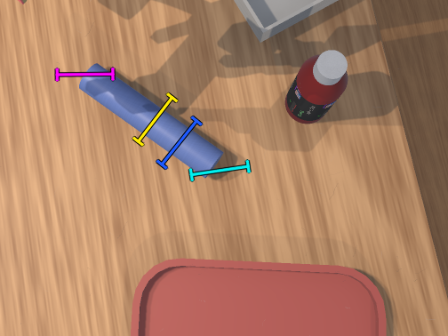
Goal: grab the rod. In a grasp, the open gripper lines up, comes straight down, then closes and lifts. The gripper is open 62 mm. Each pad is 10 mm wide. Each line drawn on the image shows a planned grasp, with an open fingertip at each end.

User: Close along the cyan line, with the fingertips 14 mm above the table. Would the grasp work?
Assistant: No
